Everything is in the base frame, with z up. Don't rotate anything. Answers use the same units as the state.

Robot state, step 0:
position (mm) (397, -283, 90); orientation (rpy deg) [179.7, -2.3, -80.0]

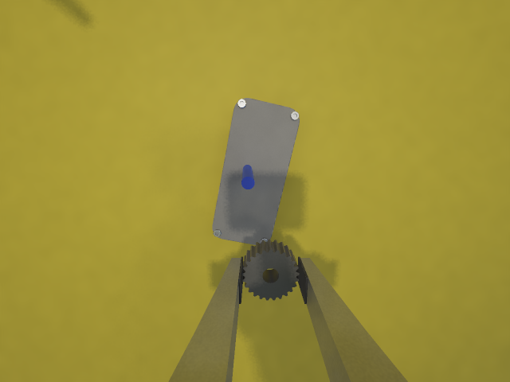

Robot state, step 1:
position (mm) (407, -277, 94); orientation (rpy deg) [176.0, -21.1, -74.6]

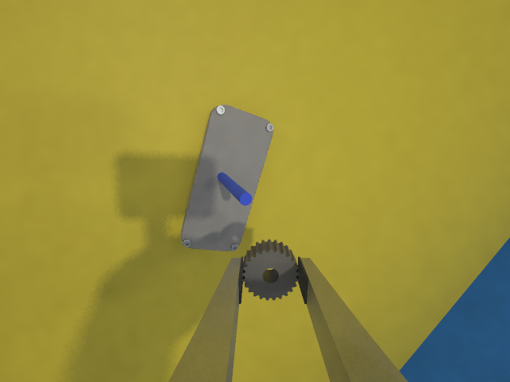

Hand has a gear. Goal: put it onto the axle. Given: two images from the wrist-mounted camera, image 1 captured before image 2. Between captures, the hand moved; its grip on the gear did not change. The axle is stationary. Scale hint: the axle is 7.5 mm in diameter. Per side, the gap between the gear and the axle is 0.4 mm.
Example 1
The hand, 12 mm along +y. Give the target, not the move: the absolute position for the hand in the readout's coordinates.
(407, -265, 94)
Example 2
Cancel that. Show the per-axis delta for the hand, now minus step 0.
(10, 6, 4)
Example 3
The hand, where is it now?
(407, -277, 94)
